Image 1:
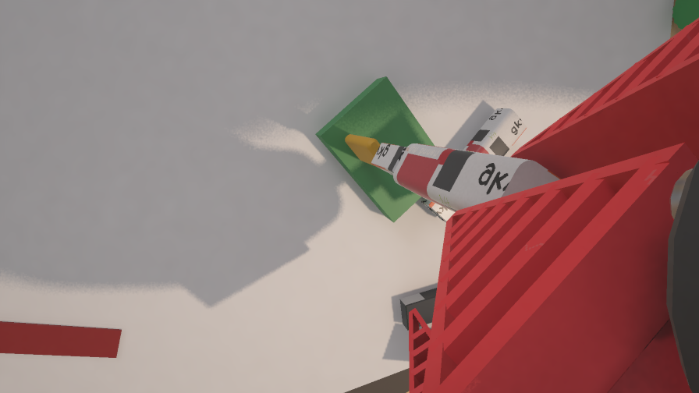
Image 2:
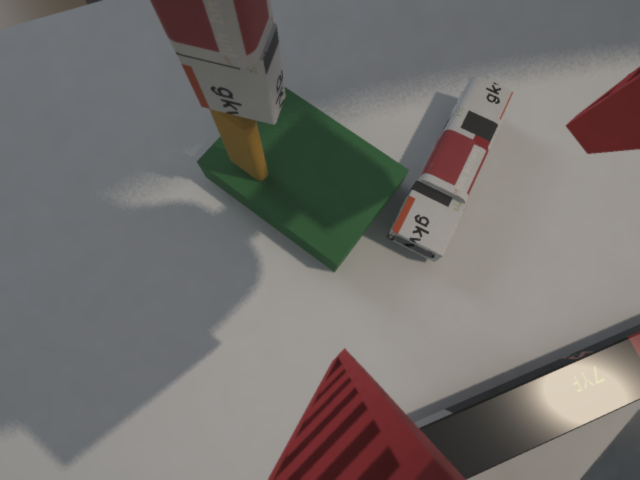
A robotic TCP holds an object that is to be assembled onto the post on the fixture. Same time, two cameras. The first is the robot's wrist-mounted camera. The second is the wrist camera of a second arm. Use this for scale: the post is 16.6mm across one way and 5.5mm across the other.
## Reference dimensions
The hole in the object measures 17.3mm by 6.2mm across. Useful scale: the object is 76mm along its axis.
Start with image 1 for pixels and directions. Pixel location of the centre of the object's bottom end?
(396, 164)
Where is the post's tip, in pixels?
(381, 155)
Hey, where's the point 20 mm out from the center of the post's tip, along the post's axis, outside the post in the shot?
(401, 161)
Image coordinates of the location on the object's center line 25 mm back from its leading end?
(424, 172)
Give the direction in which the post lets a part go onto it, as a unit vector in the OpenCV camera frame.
[-0.29, -0.23, 0.93]
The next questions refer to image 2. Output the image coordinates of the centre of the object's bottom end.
(243, 101)
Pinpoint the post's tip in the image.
(229, 107)
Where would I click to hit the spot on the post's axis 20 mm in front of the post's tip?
(212, 54)
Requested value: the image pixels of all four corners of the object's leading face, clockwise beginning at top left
(212, 77), (286, 94), (275, 125), (200, 107)
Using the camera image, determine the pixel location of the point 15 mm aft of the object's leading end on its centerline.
(231, 59)
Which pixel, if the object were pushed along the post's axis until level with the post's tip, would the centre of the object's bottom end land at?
(247, 114)
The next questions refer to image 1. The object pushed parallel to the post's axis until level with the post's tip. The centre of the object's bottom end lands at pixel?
(390, 162)
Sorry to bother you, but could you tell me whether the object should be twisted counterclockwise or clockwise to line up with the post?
Clockwise
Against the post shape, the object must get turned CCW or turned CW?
CW
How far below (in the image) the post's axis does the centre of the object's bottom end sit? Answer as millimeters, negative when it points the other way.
1.7
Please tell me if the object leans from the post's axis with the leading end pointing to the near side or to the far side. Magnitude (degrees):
1° to the far side
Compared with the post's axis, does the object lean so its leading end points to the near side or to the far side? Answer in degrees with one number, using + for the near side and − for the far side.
-1
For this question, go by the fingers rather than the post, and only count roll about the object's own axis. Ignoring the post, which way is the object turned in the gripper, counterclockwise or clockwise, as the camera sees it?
It's turned counterclockwise in the gripper.
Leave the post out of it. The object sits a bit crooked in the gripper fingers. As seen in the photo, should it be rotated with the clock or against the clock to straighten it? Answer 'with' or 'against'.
with
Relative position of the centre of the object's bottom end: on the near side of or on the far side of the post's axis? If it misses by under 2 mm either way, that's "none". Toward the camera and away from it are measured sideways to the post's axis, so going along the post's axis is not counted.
Far side
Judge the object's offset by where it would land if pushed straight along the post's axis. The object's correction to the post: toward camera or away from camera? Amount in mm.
Toward camera, 5.1 mm.
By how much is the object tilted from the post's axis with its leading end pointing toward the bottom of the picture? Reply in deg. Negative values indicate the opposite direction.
0
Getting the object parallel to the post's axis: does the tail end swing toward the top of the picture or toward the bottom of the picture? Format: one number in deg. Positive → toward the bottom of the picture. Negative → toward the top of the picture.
0
